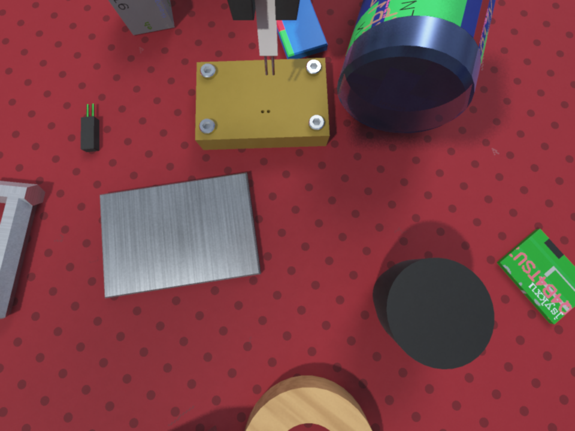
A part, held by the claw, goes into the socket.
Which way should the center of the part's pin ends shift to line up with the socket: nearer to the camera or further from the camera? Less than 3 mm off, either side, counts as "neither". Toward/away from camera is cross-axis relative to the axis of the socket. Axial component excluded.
Nearer
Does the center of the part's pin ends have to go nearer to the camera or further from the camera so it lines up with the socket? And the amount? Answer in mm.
4.1 mm nearer
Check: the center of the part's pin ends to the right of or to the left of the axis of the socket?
Right
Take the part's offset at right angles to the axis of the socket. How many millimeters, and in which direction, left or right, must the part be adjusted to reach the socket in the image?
3.8 mm, left
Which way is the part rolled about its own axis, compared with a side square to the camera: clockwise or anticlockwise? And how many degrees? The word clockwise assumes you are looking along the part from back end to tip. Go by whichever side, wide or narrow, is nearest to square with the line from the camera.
Can't tell exactly from this view: probably between 9° clockwise and 22° anticlockwise. I'd look again from closer, or from another side.
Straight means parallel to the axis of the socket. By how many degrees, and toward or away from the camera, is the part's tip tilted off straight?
22 degrees, toward the camera.
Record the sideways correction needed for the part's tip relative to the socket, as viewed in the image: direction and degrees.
Right, 3°
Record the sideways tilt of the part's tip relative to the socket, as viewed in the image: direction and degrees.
Left, 3°
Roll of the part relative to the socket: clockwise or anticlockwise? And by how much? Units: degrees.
Can't tell exactly from this view: probably between 16° clockwise and 15° anticlockwise. I'd look again from closer, or from another side.
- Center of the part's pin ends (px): (270, 74)
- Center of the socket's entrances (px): (265, 111)
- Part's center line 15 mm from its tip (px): (267, 28)
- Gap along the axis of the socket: 17.3 mm
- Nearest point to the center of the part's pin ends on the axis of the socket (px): (261, 85)
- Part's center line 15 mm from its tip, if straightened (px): (266, 41)
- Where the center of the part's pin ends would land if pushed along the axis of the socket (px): (273, 101)
